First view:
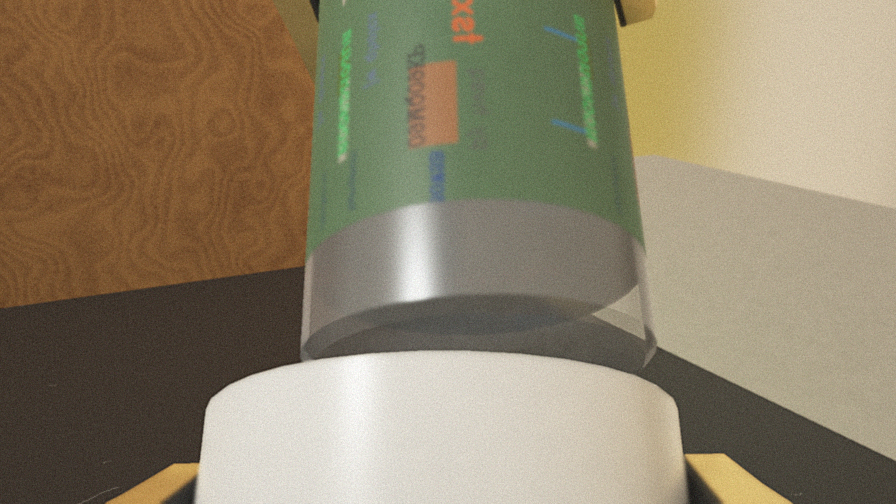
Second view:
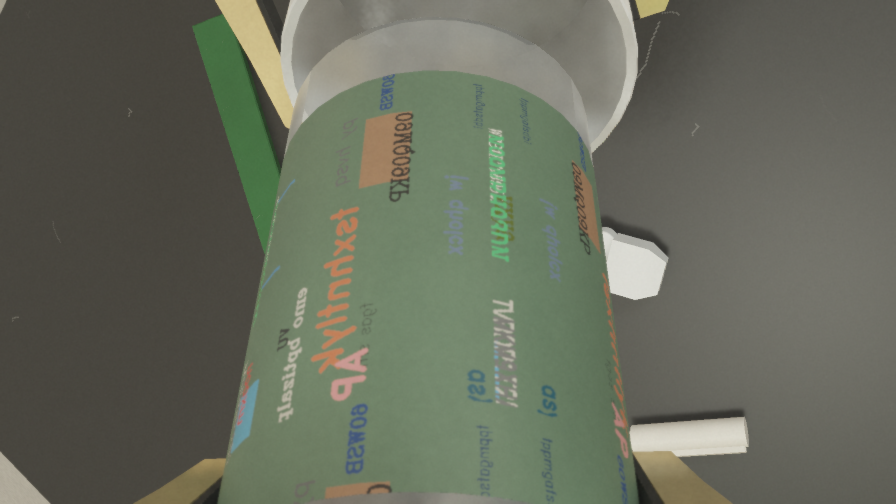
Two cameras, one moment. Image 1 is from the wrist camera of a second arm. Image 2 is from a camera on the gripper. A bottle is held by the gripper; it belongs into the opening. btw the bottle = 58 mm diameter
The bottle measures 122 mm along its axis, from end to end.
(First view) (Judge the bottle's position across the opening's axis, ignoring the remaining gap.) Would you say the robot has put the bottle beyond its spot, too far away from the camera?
Yes
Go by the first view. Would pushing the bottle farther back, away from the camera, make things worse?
Yes
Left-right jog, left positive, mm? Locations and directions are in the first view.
6 mm
